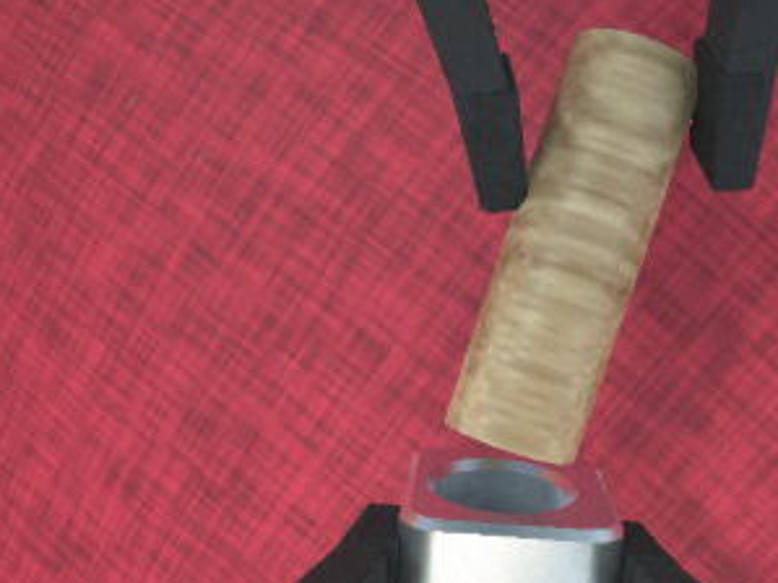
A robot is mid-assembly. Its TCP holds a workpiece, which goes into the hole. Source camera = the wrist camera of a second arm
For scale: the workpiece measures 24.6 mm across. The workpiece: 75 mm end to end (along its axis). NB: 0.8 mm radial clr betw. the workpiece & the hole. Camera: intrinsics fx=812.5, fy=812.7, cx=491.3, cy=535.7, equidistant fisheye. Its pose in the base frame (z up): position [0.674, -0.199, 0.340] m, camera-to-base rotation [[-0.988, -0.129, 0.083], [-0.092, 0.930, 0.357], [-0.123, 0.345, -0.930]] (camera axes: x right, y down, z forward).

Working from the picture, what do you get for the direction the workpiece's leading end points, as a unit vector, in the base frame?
[0.21, 0.97, 0.12]
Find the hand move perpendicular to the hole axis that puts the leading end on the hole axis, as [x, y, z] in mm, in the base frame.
[1.2, -0.4, -7.2]
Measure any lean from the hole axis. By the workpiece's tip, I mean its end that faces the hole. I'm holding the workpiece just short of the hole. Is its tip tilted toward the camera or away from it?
Toward the camera.
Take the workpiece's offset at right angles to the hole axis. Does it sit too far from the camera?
No.
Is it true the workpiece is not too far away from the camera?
Yes
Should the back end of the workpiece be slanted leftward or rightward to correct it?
It should be slanted leftward.
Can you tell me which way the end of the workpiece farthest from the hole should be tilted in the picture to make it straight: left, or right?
Left
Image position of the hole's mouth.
[501, 483]
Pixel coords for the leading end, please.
[509, 441]
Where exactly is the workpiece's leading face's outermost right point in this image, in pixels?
[572, 462]
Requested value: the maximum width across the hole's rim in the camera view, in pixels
133
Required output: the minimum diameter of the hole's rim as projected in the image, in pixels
47
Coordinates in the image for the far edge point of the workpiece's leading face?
[507, 431]
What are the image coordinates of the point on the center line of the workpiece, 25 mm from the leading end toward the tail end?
[553, 310]
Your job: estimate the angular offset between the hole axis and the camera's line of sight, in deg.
69
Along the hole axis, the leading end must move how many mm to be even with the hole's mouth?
11 mm
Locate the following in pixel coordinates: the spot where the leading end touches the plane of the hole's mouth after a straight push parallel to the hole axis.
[503, 497]
